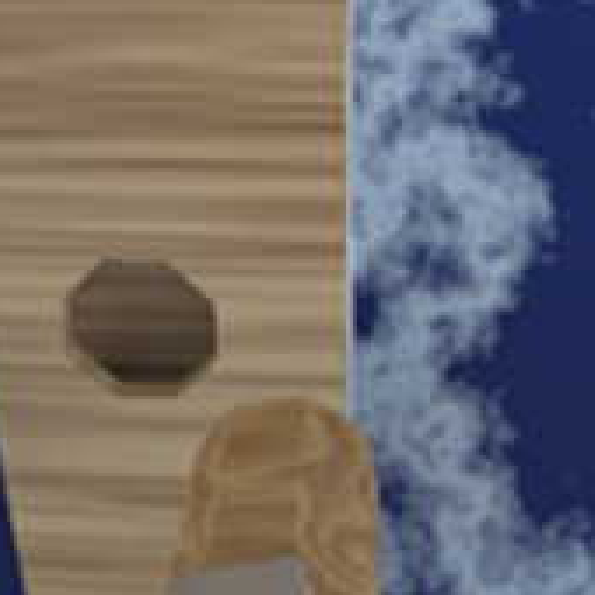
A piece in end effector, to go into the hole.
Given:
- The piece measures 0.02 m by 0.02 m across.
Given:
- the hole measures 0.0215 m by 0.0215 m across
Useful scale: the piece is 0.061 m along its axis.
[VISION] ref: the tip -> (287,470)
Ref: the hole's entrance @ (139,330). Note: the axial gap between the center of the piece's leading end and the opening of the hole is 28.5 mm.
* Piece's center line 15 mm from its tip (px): (280,552)
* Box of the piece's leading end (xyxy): [198, 396, 376, 539]
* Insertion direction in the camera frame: [-0.03, -0.35, 0.94]
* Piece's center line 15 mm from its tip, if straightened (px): (280,551)
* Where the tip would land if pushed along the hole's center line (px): (298,350)
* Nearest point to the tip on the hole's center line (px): (100,447)
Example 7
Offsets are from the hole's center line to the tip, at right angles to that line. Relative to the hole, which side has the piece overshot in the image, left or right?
Right
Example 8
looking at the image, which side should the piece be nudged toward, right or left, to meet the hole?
left
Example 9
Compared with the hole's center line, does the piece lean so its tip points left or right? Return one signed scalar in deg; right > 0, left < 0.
0
